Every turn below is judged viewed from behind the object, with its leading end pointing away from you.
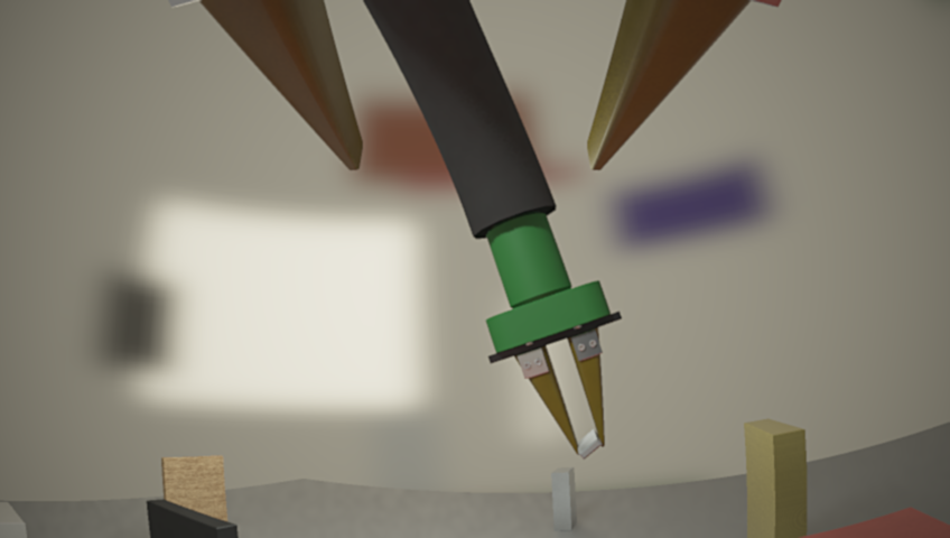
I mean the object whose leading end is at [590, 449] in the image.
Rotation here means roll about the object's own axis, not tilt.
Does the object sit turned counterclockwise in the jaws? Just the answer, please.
No
